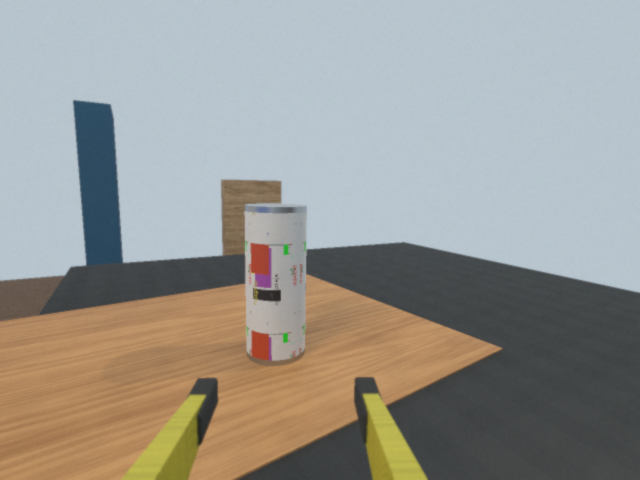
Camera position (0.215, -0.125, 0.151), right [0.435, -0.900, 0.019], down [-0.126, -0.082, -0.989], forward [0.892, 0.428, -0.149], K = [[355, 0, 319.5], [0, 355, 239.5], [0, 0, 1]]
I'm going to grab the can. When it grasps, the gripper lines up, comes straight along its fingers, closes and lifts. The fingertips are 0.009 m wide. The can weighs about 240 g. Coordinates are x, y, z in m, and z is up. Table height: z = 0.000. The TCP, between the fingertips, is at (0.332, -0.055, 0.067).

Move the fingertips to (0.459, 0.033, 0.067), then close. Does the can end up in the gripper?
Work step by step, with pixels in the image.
Open fingertips: (240, 285) and (307, 286)
Their height above the table: 0.067 m
Way in: clear.
The fingers overlap it by 0.008 m from their tips.
They meet a corner or a slope.
That's too steep for friction to hold.
Answer: No
